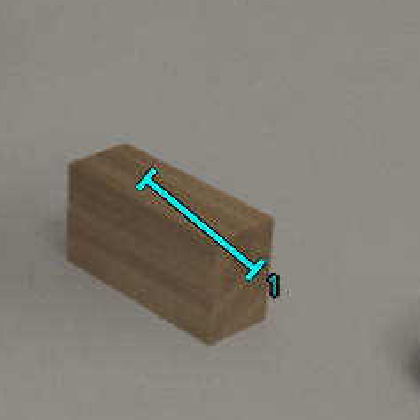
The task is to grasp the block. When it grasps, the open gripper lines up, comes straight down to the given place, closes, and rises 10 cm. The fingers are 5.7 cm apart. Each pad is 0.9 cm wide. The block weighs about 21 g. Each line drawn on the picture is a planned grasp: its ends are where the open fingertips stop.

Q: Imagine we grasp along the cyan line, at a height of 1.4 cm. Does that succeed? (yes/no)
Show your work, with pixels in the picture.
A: Open fingertips: (146, 179) and (255, 269)
Way in: a finger hits the block at (265, 215).
Answer: no
